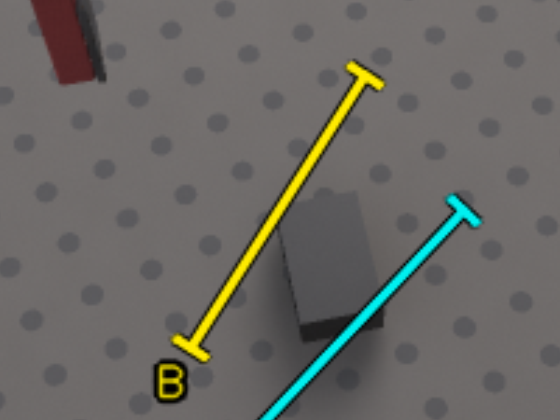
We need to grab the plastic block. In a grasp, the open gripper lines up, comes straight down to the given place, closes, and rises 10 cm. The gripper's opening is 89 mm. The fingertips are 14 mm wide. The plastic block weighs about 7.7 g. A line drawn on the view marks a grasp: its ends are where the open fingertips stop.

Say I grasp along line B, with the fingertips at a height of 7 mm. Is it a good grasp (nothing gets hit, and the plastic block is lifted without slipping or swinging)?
No
